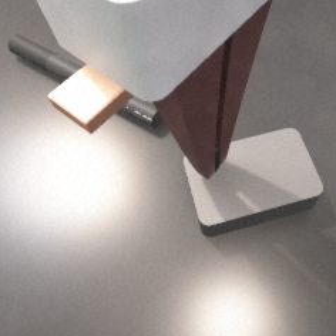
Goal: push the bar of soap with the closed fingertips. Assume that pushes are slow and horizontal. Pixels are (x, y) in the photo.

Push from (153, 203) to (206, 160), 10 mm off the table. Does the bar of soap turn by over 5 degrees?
Yes.
